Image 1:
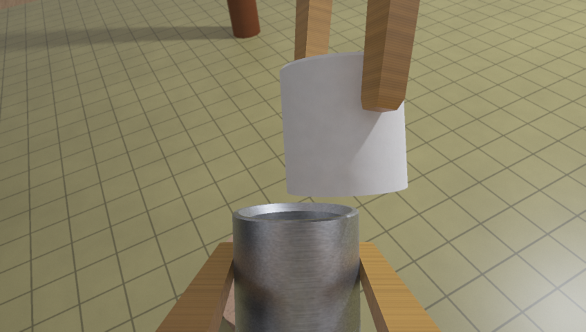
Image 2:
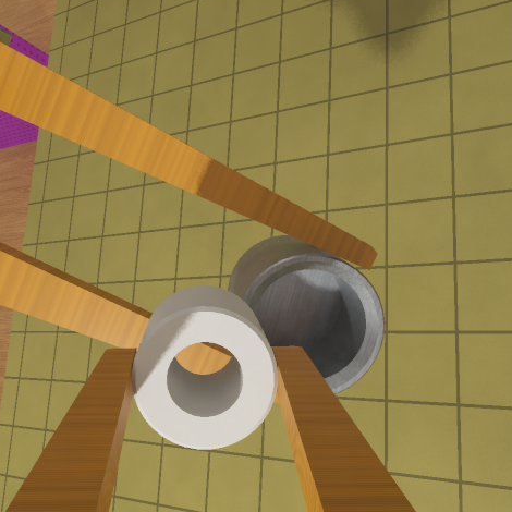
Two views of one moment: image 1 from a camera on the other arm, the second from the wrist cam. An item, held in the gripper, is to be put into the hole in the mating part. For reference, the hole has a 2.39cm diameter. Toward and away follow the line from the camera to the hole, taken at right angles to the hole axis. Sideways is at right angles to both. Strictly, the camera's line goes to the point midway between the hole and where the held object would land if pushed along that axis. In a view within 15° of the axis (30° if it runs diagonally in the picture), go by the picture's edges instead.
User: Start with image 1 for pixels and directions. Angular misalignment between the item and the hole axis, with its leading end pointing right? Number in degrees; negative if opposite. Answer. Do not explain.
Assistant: 2
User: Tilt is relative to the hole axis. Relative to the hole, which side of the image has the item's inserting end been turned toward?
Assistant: Right
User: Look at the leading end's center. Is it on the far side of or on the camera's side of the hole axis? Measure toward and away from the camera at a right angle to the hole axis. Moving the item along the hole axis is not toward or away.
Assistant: camera's side
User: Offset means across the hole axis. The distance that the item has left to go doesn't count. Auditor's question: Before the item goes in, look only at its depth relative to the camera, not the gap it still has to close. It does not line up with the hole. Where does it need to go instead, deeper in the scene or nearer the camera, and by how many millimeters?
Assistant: Deeper in the scene, 19 mm
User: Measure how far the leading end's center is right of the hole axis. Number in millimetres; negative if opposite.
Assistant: 11
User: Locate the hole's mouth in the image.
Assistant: (295,210)
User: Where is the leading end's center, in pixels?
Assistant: (346,188)
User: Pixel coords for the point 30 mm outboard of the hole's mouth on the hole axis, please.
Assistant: (292,86)
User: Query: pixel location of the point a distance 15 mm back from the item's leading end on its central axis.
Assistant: (341,111)
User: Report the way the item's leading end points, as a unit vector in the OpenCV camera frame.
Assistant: [0.06, 1.00, 0.05]
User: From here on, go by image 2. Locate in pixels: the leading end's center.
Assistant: (203,344)
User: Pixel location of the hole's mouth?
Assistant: (310,328)
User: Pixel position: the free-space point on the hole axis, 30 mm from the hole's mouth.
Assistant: (344,375)
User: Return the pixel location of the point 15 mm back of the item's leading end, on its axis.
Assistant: (204,364)
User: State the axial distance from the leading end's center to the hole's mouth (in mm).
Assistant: 7 mm
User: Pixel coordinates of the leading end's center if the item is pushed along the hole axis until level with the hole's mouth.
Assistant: (203,334)
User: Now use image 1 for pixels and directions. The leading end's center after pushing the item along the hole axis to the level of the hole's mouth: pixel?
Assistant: (346,223)
